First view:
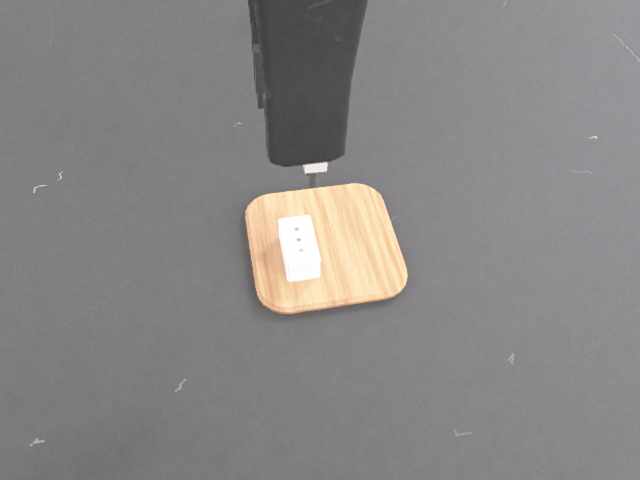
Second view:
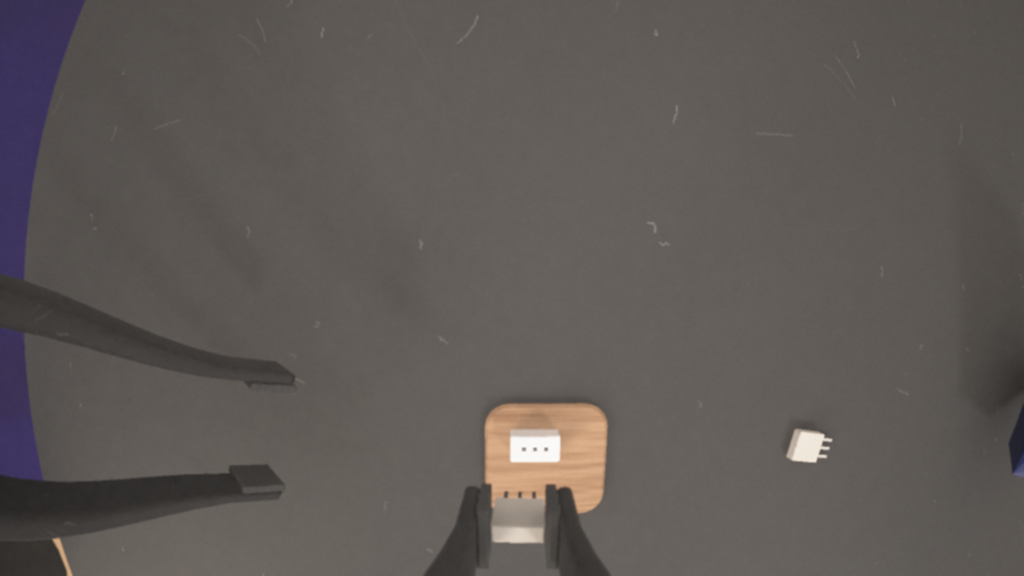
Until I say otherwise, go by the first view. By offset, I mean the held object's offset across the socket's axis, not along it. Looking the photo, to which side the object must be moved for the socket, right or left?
Left

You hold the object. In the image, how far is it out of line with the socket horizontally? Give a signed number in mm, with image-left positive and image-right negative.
-2 mm

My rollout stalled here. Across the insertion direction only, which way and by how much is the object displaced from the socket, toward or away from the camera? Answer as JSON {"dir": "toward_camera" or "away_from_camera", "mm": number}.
{"dir": "toward_camera", "mm": 4}
